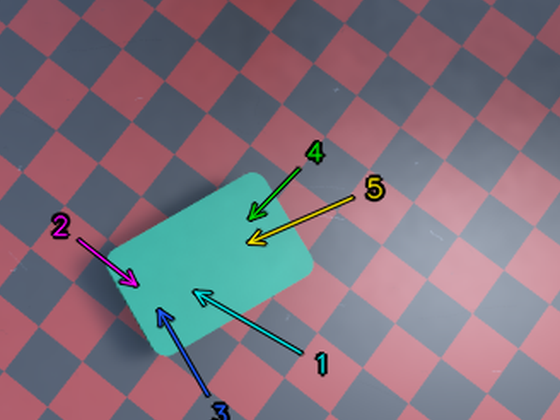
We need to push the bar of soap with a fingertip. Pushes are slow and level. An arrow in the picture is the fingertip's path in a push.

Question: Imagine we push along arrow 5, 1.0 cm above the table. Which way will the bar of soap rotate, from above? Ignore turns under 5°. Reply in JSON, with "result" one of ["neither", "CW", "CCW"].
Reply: {"result": "neither"}
